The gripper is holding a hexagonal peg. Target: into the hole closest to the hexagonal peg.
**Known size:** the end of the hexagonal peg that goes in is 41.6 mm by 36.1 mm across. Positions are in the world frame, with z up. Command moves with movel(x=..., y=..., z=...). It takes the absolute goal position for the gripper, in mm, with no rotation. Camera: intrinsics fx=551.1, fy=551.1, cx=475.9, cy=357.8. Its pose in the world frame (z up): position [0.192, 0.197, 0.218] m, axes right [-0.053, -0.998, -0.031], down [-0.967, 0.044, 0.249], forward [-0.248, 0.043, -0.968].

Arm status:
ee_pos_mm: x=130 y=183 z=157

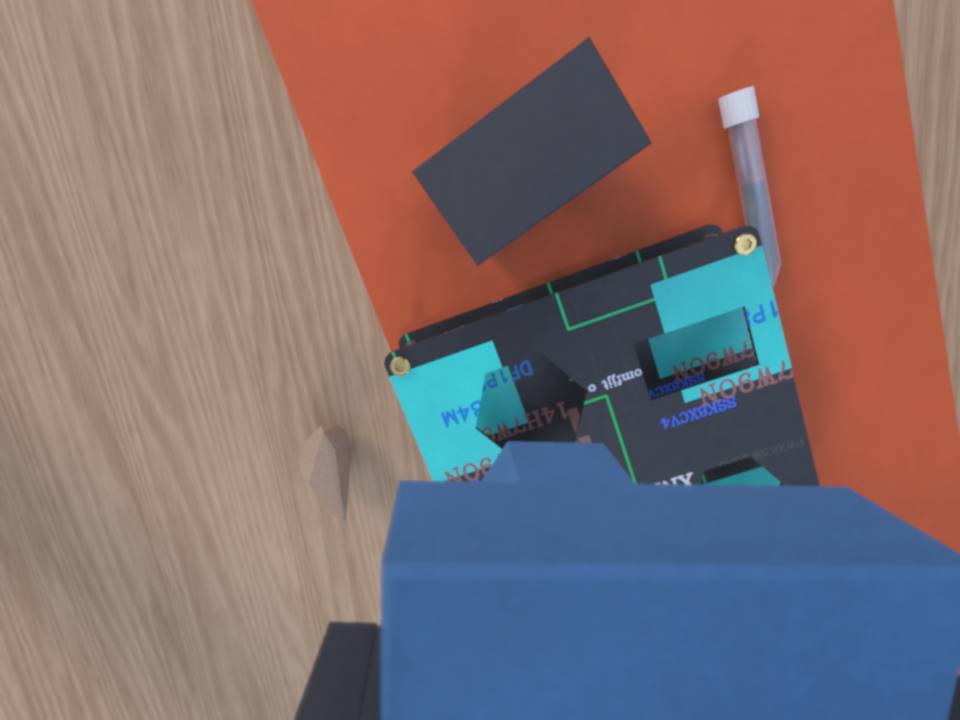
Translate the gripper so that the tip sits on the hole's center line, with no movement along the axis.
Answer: movel(x=128, y=183, z=157)

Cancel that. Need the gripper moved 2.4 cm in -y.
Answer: movel(x=130, y=159, z=157)
